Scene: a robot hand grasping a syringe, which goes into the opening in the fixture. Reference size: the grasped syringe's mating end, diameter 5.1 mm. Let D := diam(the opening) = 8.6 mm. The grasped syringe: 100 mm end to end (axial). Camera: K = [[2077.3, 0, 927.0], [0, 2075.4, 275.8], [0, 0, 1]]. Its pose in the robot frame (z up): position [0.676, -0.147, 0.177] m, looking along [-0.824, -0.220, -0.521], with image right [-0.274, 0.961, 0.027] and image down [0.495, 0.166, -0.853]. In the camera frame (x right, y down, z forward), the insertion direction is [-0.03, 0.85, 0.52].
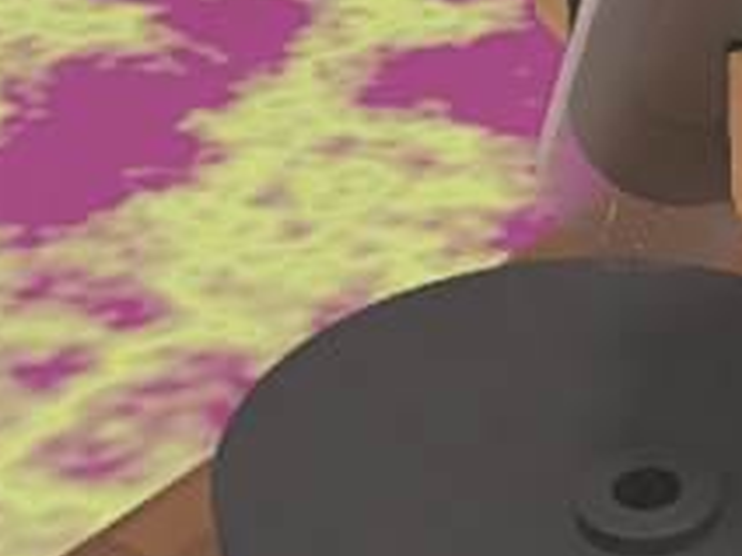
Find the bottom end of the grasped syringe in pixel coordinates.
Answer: (615, 256)
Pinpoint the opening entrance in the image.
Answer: (647, 488)
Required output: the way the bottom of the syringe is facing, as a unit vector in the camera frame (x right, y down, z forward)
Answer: [-0.31, 0.45, 0.84]
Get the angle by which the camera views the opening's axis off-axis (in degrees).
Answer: 53°
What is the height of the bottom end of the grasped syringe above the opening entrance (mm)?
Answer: 31.1 mm
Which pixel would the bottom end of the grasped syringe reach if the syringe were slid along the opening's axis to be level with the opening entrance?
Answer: (628, 473)
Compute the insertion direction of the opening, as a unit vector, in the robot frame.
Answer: [0.00, 0.00, -1.00]
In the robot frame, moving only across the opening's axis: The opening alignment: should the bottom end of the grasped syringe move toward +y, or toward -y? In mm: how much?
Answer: +y, 3.3 mm
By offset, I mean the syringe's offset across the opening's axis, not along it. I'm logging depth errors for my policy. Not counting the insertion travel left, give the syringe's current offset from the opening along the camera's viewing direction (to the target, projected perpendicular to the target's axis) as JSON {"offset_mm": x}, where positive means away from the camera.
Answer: {"offset_mm": 3.2}
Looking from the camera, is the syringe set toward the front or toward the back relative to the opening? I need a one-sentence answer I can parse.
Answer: It is set toward the back.
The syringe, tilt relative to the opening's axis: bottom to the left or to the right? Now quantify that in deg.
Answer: Left, 12°
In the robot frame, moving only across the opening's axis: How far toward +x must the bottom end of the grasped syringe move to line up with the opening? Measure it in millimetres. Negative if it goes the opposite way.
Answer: 2.0
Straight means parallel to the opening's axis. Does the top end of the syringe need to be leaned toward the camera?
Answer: No
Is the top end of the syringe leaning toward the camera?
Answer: Yes
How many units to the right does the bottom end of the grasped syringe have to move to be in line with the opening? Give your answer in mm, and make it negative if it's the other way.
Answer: 2.1
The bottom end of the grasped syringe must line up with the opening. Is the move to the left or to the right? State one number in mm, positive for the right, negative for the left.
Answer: 2.1
